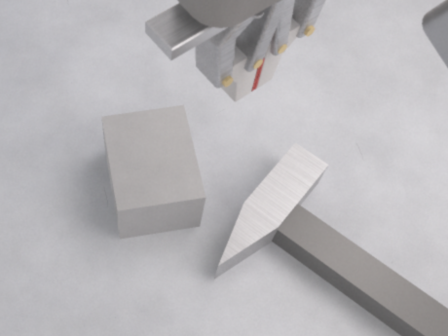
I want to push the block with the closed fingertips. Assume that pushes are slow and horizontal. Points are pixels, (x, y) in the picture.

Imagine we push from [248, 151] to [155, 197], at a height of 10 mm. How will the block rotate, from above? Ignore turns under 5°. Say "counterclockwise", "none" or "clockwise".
clockwise
